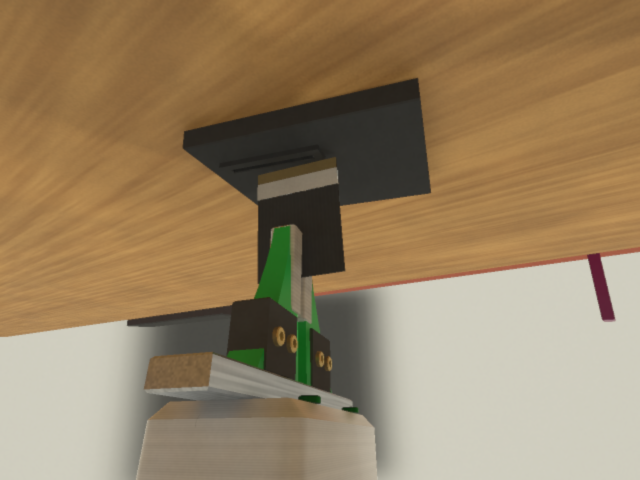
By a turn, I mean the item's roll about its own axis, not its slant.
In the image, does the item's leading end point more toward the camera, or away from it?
Away
